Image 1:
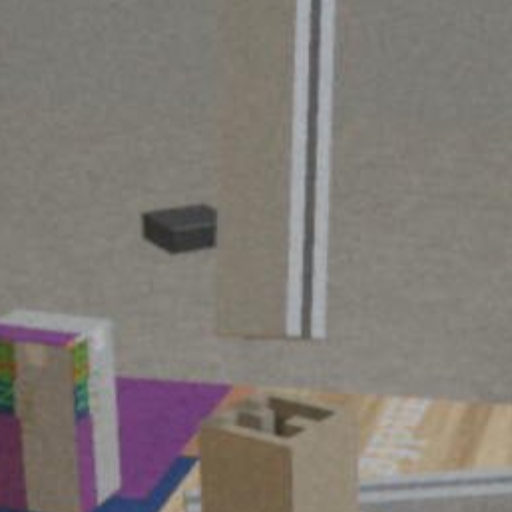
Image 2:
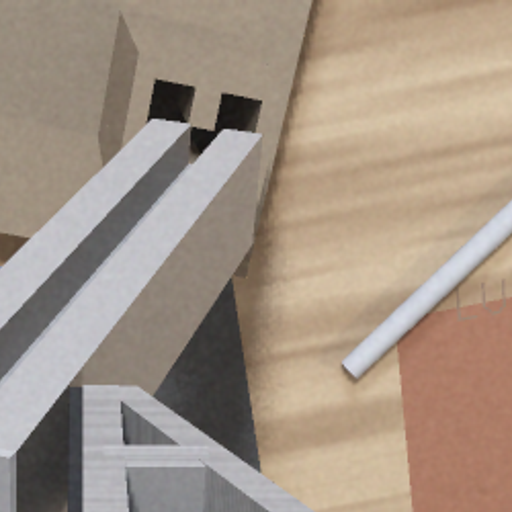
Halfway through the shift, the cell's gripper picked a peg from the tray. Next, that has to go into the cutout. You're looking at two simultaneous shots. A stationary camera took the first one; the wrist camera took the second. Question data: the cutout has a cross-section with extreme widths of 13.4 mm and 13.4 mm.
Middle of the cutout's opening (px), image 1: (278, 416)
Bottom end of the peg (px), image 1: (269, 338)
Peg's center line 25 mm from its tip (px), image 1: (274, 179)
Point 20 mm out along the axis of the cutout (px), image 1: (276, 296)
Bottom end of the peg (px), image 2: (204, 181)
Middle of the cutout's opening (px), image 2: (197, 146)
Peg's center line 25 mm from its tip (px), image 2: (140, 259)
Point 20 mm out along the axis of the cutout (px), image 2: (214, 181)
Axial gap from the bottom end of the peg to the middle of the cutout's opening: 12.9 mm
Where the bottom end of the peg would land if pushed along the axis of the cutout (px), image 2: (193, 159)
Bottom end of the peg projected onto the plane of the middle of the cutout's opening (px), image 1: (271, 414)
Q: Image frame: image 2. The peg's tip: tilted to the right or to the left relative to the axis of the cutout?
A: Right
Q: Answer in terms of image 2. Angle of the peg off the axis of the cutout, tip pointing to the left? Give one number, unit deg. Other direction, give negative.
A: -20.6
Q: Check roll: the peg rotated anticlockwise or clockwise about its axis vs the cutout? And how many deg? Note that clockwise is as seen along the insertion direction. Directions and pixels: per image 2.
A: 7.8° anticlockwise
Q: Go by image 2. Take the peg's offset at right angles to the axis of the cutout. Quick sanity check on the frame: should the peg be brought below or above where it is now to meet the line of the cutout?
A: Above
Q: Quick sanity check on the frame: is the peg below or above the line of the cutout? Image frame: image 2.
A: Below
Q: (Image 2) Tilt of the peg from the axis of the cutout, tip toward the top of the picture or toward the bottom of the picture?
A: Up
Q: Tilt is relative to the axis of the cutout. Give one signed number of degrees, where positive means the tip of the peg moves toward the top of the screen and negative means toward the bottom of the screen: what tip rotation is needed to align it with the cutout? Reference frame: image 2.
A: -6.2
